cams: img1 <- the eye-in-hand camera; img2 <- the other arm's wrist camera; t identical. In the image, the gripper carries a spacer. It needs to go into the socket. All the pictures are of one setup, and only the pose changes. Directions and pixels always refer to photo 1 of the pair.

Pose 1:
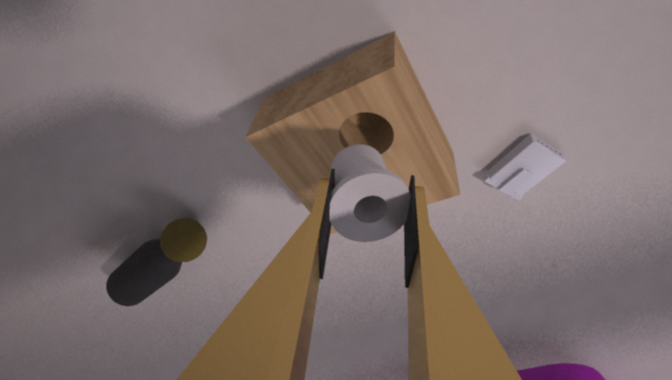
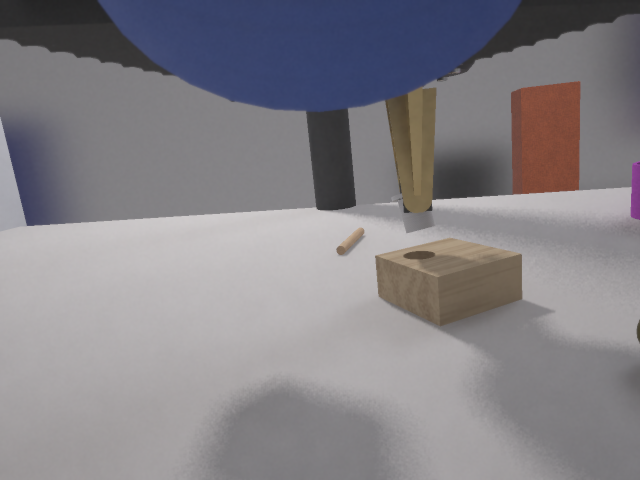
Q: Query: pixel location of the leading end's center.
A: (357, 168)

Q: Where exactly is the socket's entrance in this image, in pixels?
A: (366, 135)

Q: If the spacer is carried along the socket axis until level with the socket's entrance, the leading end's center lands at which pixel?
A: (360, 139)

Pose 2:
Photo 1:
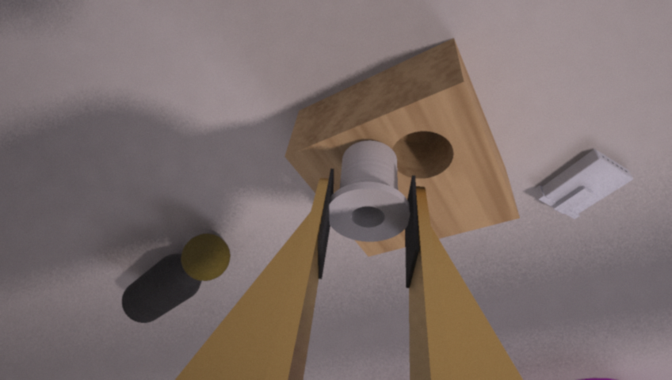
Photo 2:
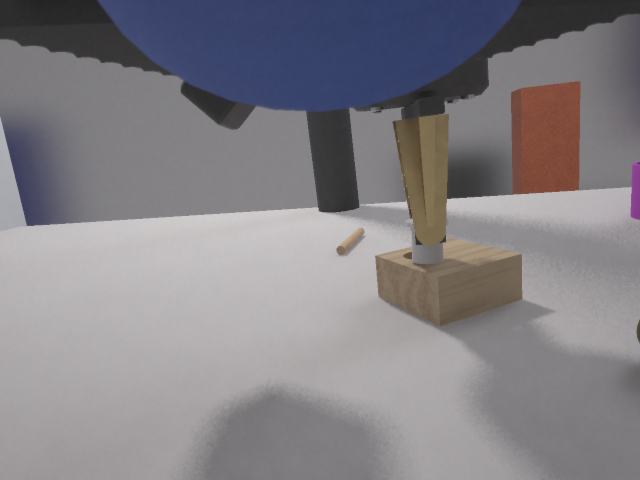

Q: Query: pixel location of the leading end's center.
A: (369, 161)

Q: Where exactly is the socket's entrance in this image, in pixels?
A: (421, 156)

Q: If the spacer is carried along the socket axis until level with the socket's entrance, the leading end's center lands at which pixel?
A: (369, 159)

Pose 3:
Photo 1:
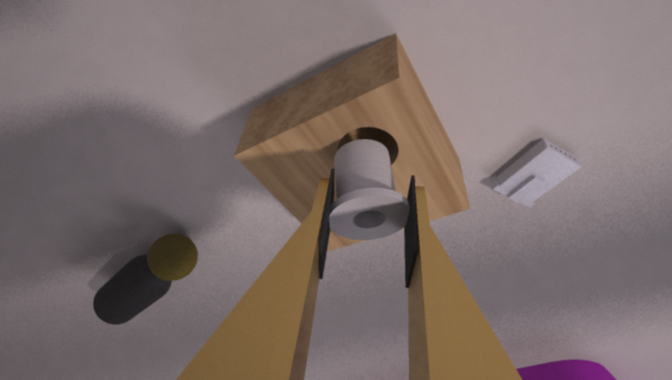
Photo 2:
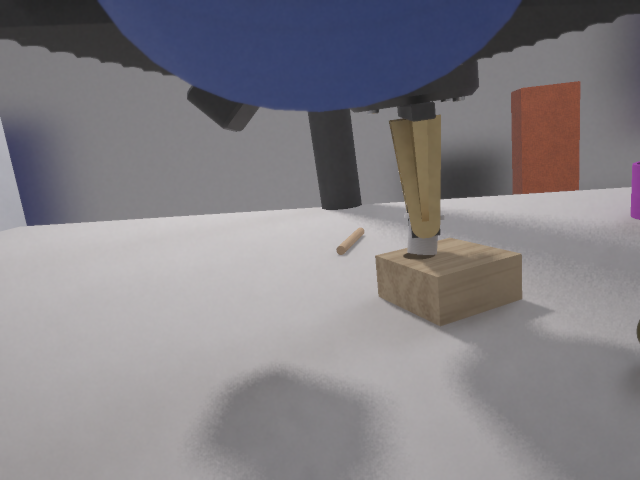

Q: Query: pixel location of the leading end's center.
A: (361, 158)

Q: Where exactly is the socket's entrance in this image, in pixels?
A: (367, 151)

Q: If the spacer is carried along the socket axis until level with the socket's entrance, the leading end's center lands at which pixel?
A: (361, 154)

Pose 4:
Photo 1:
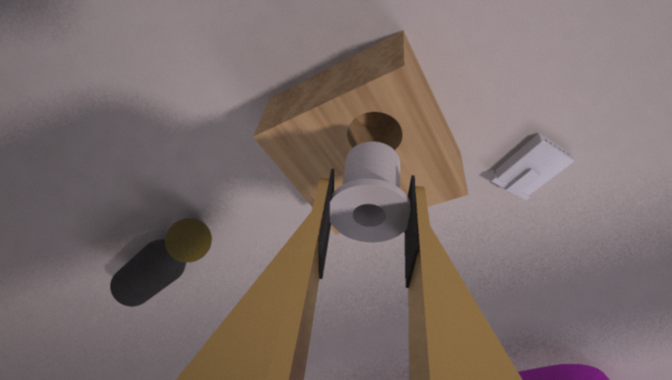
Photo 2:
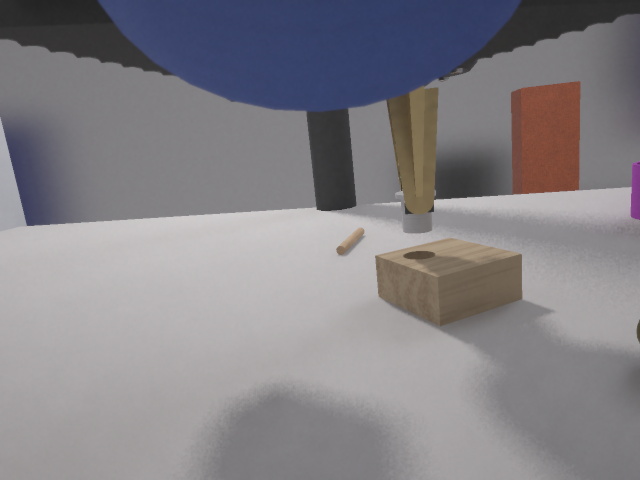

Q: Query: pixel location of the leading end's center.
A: (372, 163)

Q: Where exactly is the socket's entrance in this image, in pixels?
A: (374, 135)

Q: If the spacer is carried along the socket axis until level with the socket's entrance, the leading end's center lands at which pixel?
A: (374, 135)
